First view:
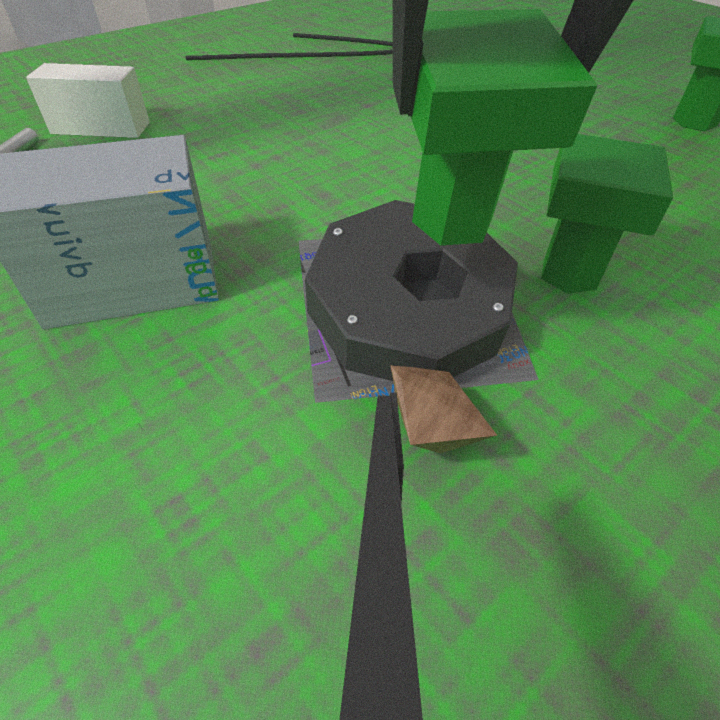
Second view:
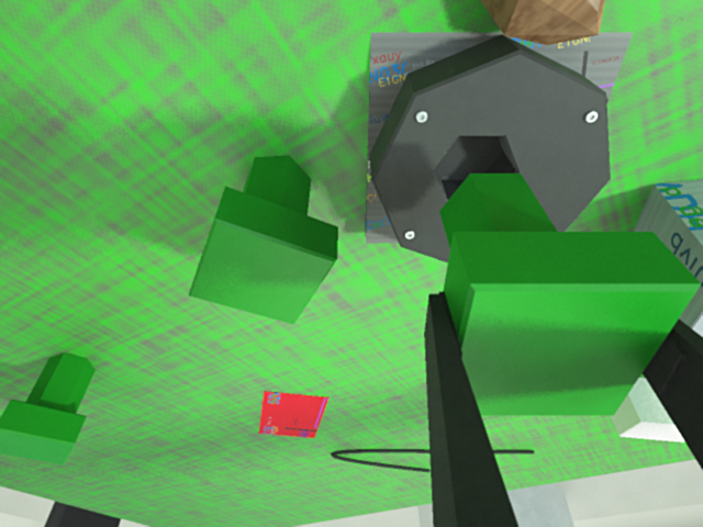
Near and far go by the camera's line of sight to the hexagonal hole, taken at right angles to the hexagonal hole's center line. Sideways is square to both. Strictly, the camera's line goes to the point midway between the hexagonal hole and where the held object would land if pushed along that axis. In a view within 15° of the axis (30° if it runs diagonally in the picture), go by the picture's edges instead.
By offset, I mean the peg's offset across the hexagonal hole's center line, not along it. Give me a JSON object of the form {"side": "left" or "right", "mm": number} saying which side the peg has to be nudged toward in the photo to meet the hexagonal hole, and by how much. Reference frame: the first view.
{"side": "left", "mm": 3.4}

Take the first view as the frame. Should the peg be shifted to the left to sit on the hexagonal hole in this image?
Yes

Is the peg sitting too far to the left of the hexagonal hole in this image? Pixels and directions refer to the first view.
No
